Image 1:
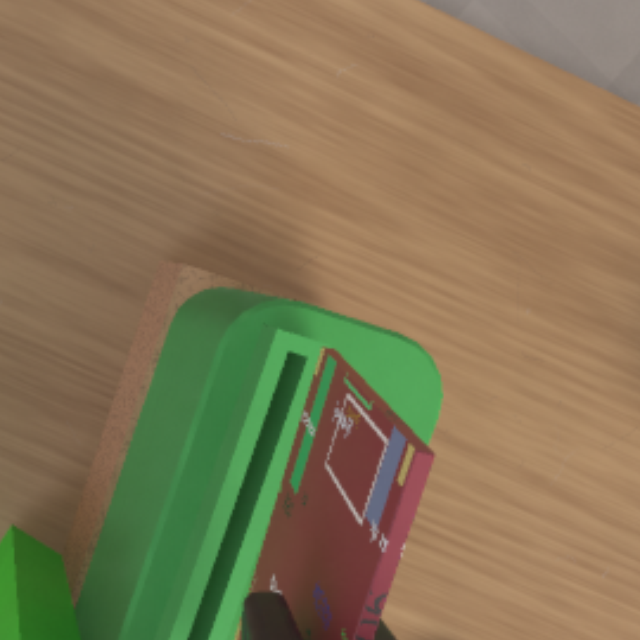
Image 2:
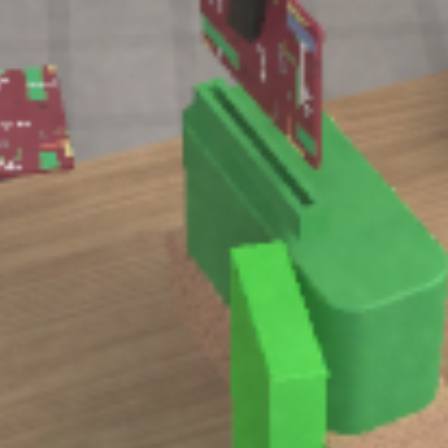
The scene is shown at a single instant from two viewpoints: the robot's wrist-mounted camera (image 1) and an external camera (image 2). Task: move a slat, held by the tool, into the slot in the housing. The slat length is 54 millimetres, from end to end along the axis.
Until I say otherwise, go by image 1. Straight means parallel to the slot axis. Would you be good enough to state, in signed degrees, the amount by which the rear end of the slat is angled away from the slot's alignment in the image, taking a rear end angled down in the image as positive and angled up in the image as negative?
+6°
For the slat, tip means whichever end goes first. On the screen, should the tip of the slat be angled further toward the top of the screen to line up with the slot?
No
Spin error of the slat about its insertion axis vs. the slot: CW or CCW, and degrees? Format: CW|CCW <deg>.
CCW 5
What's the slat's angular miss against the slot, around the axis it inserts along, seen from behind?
5 degrees counterclockwise
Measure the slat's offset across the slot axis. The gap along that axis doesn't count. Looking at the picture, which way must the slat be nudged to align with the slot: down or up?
Down
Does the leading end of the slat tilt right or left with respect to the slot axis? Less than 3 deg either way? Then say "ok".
right
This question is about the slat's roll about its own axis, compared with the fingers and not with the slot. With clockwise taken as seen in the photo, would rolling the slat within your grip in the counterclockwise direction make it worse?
No
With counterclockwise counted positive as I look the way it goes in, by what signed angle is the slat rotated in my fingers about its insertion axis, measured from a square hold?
-13°
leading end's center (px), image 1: [273, 530]
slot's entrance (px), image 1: [236, 528]
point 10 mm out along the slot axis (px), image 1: [251, 545]
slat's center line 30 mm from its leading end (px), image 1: [303, 613]
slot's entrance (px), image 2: [259, 144]
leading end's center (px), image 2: [260, 103]
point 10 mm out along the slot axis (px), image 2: [259, 117]
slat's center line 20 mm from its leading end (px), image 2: [259, 54]
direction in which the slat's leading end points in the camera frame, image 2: [0.03, 0.53, 0.85]
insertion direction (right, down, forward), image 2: [0.01, 0.65, 0.76]
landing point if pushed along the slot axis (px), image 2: [260, 135]
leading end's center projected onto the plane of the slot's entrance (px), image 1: [255, 512]
